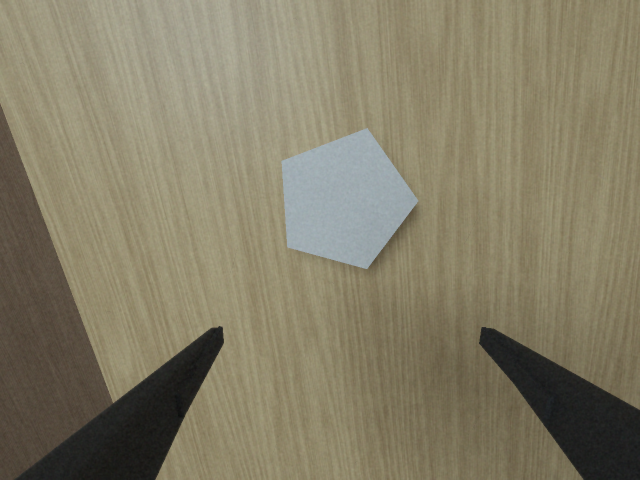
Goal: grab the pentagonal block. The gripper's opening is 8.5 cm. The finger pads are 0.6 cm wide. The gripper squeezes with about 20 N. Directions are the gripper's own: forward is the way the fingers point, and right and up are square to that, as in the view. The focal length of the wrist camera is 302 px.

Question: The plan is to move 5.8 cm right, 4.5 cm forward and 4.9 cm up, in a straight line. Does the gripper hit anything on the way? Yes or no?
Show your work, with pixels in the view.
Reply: Path of the gripper's tip: (351, 334) to (478, 176)
Height above the table: 9.6 cm to 5.1 cm
Nothing is in the way.
Answer: No

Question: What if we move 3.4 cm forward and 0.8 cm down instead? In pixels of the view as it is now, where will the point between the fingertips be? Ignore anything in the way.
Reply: (343, 308)

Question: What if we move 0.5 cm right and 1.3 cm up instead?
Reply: (367, 300)

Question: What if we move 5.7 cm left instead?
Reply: (179, 334)

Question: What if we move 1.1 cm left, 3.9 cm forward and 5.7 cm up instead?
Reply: (319, 157)

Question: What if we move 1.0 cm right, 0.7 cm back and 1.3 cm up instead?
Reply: (389, 310)

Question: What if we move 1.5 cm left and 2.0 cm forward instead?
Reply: (309, 306)

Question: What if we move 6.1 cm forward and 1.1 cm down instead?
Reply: (340, 290)
